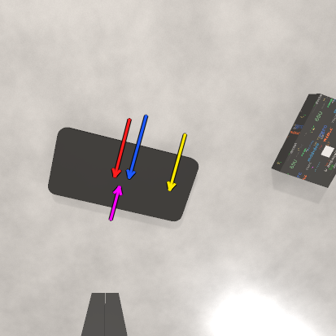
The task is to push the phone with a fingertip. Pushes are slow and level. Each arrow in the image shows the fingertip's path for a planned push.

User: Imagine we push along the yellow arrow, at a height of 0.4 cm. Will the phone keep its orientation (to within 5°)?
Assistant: No.

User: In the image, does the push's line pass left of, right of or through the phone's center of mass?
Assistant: Right of it

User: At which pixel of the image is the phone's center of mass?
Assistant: (122, 176)

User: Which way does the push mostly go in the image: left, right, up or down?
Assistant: down

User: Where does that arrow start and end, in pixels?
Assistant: From (184, 134) to (169, 189)
